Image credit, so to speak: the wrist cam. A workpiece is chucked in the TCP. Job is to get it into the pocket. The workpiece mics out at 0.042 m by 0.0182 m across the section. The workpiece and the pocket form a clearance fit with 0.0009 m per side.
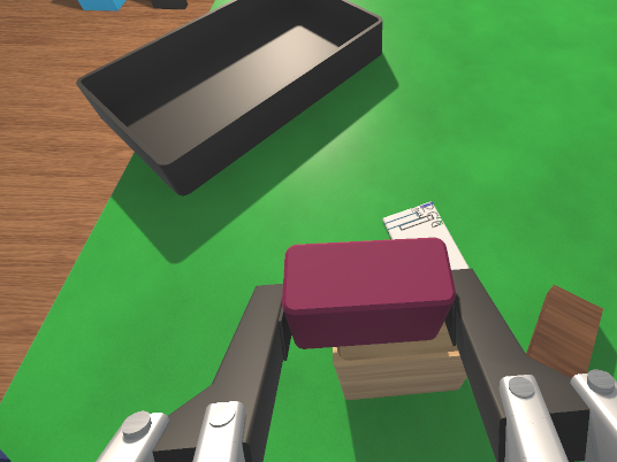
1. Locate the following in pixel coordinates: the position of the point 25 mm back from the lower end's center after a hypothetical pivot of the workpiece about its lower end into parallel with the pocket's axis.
(362, 280)
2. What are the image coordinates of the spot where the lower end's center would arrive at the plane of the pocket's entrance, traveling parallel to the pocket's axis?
(366, 323)
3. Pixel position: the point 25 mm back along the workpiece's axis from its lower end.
(368, 279)
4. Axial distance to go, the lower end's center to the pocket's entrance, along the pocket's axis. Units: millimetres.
9 mm
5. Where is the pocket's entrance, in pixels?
(405, 321)
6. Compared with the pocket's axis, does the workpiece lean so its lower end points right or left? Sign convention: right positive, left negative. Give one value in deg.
-3
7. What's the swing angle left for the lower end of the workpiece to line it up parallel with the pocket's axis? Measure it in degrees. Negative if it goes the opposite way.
-3
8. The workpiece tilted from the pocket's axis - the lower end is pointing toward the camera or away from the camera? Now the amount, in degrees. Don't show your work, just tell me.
0°
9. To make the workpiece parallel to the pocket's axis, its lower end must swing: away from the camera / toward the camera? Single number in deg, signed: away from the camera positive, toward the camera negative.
0
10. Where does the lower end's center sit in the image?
(365, 313)
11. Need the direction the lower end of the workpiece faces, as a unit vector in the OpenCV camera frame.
[-0.04, 0.64, 0.76]
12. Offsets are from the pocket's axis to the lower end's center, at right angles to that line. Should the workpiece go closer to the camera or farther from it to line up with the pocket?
Farther
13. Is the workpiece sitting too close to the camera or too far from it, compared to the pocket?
Too close
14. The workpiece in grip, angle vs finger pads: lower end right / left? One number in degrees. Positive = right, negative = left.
-3
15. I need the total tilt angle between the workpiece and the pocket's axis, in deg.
3°
